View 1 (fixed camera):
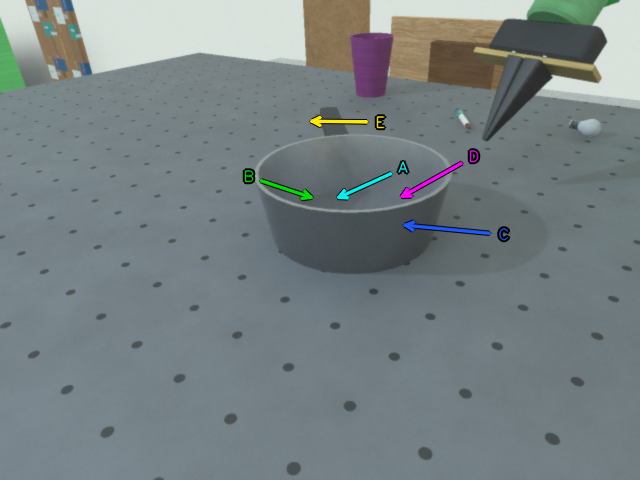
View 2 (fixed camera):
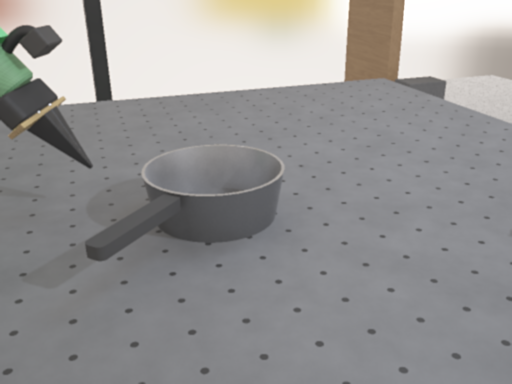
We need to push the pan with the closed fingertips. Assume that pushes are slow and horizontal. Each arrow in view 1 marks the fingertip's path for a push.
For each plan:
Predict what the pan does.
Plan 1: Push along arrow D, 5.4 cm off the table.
It slides, and turns clockwise by about 30° (seen from above).
